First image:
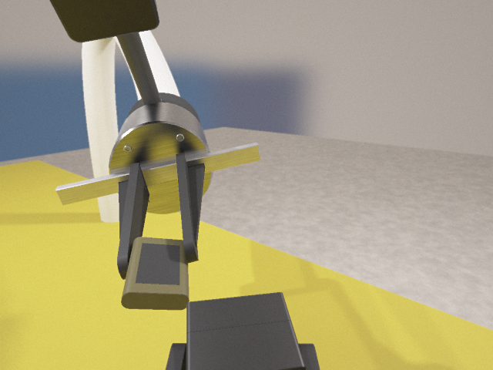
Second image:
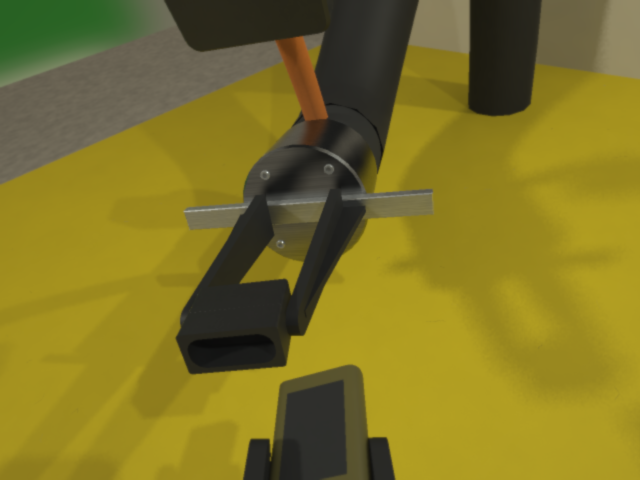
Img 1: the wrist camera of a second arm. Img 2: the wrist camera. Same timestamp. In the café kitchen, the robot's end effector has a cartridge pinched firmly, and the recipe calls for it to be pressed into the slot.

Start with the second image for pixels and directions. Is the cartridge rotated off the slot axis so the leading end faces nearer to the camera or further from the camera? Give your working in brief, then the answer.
If it were straight, the cartridge would be seen about 45° from end-on
It's seen about 49° from end-on
Its back end leans 49 - 45 = 4° further from the camera, so its leading end points nearer to the camera
So: nearer
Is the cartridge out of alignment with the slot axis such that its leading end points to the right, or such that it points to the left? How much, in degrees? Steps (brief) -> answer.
Leading end at [320, 381]
20 mm back along its center line: [319, 445]
If it were straight, that would be at [316, 442]
The difference has a component of 3.9 px to the right
At about 4.04 px/mm, that's 3.9 / 4.04 = 1.0 mm
Its back end leans asin(1.0 / 20) = 3° that way, so its leading end points to the left
So: 3 degrees left
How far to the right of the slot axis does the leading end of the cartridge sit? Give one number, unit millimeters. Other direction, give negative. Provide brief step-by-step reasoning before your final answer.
Leading end at [320, 381], slot at [231, 351]
Gap along the axis ≈ 12.2 mm
Pushed straight in, it lands at [322, 352]
Its miss has a component of 89.5 px to the right
Scale that way ≈ 3.21 px/mm
Offset = 89.5 / 3.21 = 27.9 mm
So: 27.9
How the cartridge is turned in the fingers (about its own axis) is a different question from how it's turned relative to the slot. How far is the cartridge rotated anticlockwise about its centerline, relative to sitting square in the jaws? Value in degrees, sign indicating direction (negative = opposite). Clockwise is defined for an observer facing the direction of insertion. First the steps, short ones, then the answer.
Across its leading end, its midline runs from [281, 391] to [361, 371]
Square in the fingers, that would run from [277, 381] to [363, 382]
So it's rolled about 21° anticlockwise
So: 21
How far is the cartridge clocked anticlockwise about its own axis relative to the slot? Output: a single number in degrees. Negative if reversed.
12
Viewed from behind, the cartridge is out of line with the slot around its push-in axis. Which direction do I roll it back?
Clockwise
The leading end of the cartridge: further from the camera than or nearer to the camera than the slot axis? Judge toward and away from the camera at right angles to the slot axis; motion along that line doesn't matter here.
nearer
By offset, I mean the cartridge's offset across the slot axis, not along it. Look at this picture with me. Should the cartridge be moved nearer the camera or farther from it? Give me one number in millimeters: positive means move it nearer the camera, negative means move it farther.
-6.6 mm
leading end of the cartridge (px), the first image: [155, 301]
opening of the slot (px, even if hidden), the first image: [235, 313]
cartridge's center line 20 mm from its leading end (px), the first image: [158, 267]
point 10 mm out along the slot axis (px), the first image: [232, 291]
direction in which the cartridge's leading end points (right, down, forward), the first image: [0.17, 0.42, -0.89]
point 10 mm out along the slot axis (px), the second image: [223, 374]
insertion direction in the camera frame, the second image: [0.05, -0.46, 0.89]
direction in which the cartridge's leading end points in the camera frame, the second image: [0.02, -0.52, 0.85]
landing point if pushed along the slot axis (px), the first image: [152, 329]
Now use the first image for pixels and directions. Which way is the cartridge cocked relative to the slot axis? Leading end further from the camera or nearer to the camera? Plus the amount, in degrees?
4 degrees nearer
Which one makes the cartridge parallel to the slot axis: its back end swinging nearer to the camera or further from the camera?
nearer
